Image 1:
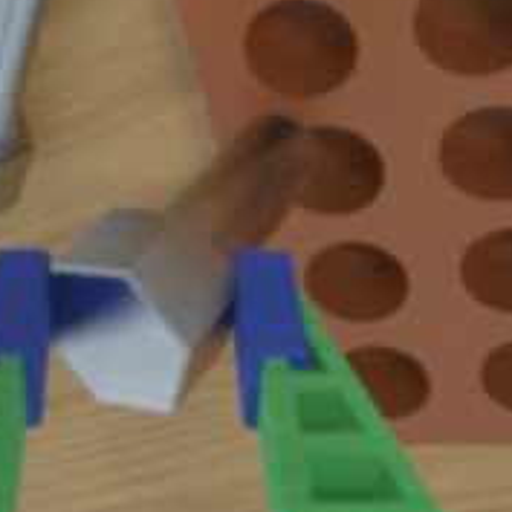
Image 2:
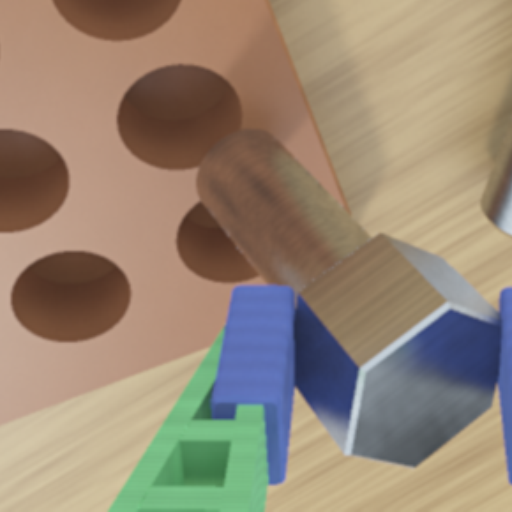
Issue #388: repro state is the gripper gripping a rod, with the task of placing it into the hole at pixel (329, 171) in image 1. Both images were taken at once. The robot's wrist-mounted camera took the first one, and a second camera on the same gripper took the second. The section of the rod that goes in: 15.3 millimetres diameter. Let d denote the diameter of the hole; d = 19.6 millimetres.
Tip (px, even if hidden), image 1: (285, 149)
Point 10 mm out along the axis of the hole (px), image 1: (325, 204)
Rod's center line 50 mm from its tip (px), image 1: (132, 317)
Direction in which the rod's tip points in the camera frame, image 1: [0.54, -0.38, 0.75]
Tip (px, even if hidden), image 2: (236, 166)
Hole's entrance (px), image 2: (180, 118)
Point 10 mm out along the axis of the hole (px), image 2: (184, 153)
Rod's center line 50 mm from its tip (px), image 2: (408, 362)
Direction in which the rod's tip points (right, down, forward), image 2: [-0.52, -0.40, 0.75]
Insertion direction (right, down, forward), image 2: [-0.21, -0.46, 0.87]
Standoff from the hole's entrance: 4.9 mm
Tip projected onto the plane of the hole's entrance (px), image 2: (233, 149)
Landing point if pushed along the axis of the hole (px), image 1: (287, 133)
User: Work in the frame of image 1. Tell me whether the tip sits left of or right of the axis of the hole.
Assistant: Left
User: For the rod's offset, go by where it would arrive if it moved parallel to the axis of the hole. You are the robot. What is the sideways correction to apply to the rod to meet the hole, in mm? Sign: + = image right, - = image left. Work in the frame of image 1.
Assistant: +8.2 mm
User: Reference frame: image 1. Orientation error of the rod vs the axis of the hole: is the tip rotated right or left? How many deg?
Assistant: Right, 19 degrees
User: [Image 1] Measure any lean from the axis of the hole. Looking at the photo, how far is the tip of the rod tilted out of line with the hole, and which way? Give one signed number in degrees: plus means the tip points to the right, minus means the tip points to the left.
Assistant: 19°
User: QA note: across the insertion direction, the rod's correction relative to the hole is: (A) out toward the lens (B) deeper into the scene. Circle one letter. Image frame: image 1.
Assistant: B
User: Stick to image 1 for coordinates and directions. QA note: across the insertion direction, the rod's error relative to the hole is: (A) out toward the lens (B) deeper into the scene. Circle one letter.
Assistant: A
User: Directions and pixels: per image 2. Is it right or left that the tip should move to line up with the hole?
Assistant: Left
